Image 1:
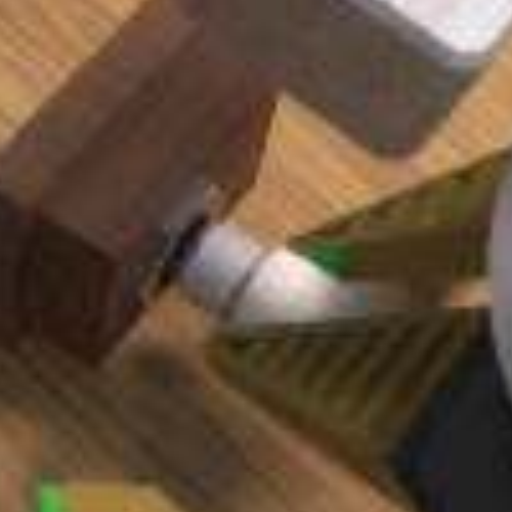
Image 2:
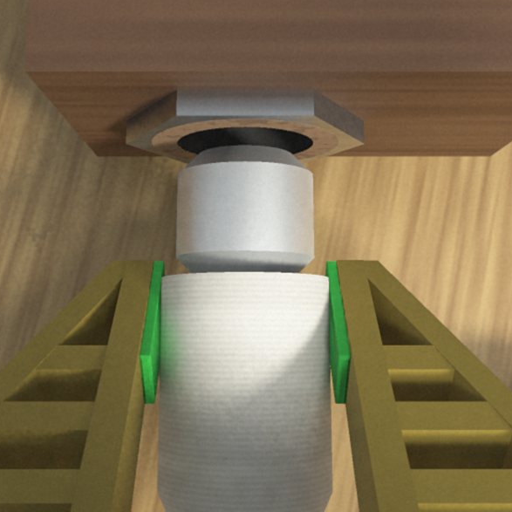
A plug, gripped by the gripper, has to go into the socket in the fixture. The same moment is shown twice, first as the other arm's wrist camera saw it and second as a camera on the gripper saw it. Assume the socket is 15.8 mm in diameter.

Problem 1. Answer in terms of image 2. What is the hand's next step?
It's lined up and straight, so slide it straight in.
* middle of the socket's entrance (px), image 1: (183, 248)
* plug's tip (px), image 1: (190, 252)
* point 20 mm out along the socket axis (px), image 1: (278, 305)
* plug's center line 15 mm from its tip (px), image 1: (261, 295)
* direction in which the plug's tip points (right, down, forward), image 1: [-0.78, -0.52, 0.36]
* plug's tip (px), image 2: (245, 156)
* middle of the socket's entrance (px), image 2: (245, 143)
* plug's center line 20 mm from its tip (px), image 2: (245, 333)
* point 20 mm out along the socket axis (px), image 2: (245, 319)
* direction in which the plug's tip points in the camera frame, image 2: [0.00, -0.98, 0.20]
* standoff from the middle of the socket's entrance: 0.0015 m
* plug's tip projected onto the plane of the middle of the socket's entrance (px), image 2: (245, 143)
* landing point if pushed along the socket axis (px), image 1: (183, 248)
